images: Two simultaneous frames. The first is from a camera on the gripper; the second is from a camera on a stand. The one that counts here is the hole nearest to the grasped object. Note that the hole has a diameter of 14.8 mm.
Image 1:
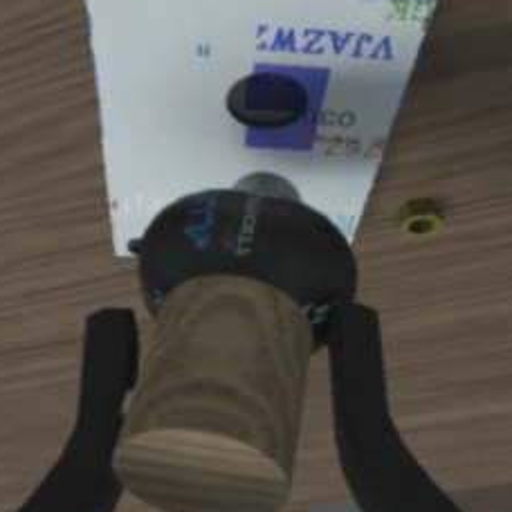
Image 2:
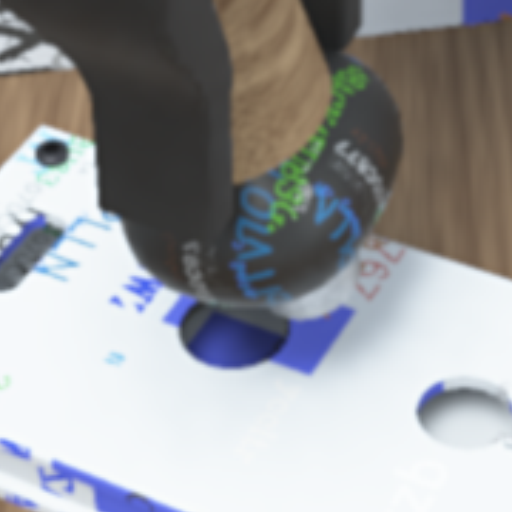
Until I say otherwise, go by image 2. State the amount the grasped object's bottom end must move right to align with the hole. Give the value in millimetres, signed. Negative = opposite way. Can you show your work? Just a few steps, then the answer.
Leading end at [311, 279], hole at [234, 328]
Gap along the axis ≈ 13.0 mm
Pushed straight in, it lands at [314, 352]
Its miss has a component of 78.6 px right
Scale that way ≈ 7.71 px/mm
Offset = 78.6 / 7.71 = 10.2 mm
So: -10.2

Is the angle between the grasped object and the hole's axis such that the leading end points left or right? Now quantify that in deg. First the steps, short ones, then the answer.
Leading end at [311, 279]
30 mm back along its center line: [235, 115]
If it were straight, that would be at [304, 93]
The difference has a component of 70.1 px left
At about 8.63 px/mm, that's 70.1 / 8.63 = 8.1 mm
Its tail end leans asin(8.1 / 30) = 16° that way, so its leading end points right
So: right, 16°

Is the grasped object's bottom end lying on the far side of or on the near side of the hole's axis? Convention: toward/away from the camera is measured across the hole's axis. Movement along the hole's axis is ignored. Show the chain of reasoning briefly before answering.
Image 2: leading end at [311, 279], hole at [234, 328]
Image 1: leading end at [266, 198], hole at [267, 102]
Let g be the gap along the axis, d the offset away from image 2's camera, and s the offset to the right in image 2
s ≈ 10.2 mm
In image 2 it looks 5.4 mm out along the axis: 0.7 g + 0.71 d - 0.02 s = 5.4
In image 1 it looks 17.3 mm out along the axis: 0.73 g - 0.27 d + 0.62 s = 17.3
Solving: g = 13.2 mm, d = -5.1 mm
So: near side

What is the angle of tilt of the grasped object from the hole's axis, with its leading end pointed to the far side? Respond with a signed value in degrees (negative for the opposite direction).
+4
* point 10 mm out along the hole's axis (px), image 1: [268, 145]
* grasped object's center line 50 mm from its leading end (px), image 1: [211, 435]
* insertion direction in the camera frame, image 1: [-0.05, -0.85, 0.53]
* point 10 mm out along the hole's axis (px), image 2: [230, 273]
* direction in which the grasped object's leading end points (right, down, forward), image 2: [0.32, 0.69, 0.65]
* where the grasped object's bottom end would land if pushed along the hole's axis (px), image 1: [265, 143]

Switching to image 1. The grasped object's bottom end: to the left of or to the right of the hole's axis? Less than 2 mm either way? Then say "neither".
neither
